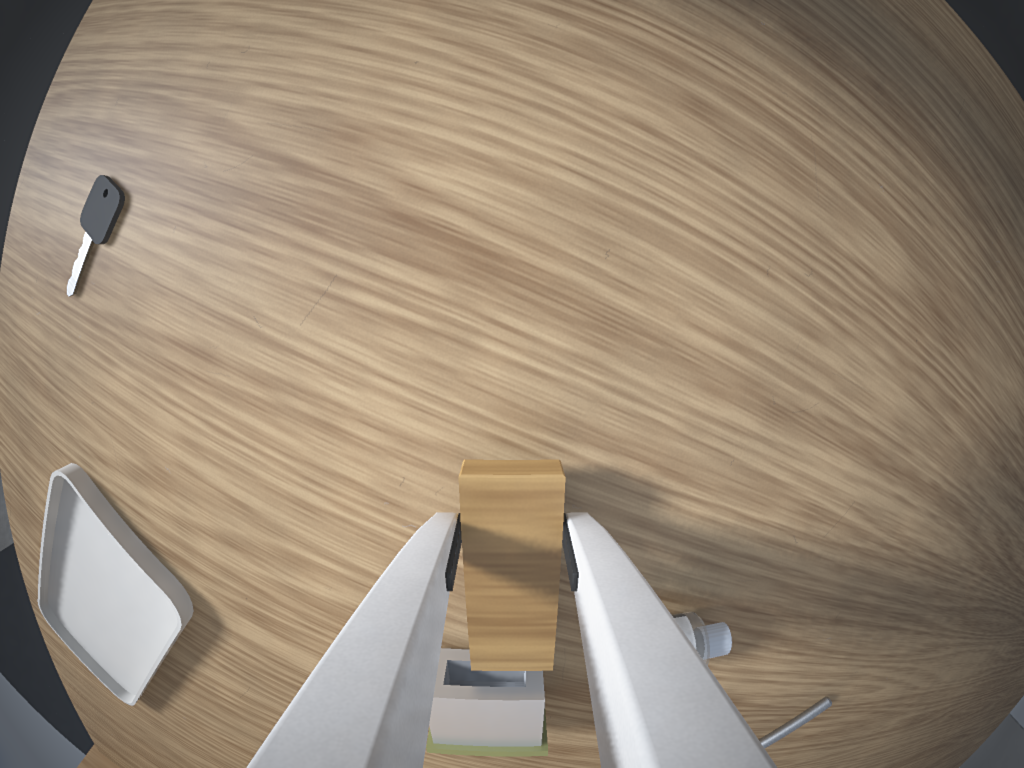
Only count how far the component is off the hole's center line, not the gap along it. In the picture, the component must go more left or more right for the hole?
More left
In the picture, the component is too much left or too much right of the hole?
Too much right
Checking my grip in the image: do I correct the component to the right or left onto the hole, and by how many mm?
Left, 10.4 mm
